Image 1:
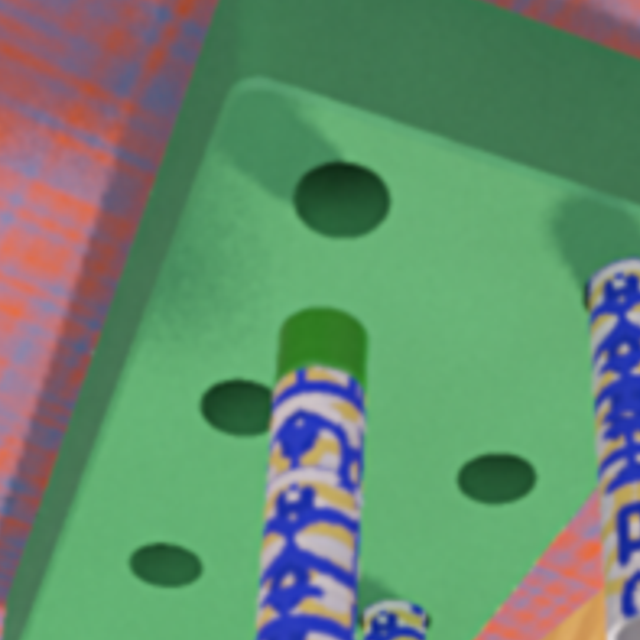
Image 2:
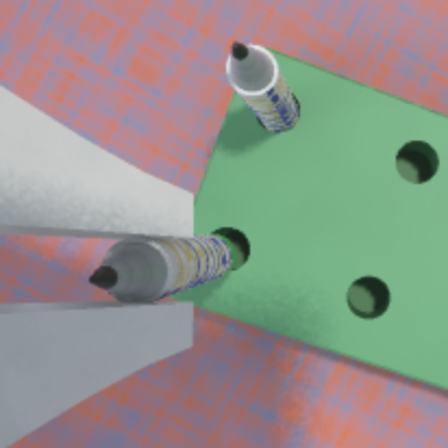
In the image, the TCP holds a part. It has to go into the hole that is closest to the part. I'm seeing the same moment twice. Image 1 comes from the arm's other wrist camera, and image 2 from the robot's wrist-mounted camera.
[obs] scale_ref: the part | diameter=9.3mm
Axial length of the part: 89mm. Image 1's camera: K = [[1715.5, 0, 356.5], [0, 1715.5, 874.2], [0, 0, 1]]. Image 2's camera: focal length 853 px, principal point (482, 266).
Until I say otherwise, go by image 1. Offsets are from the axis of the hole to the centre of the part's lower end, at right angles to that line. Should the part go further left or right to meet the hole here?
right
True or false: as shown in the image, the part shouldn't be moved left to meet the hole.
True
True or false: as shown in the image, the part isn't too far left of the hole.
False
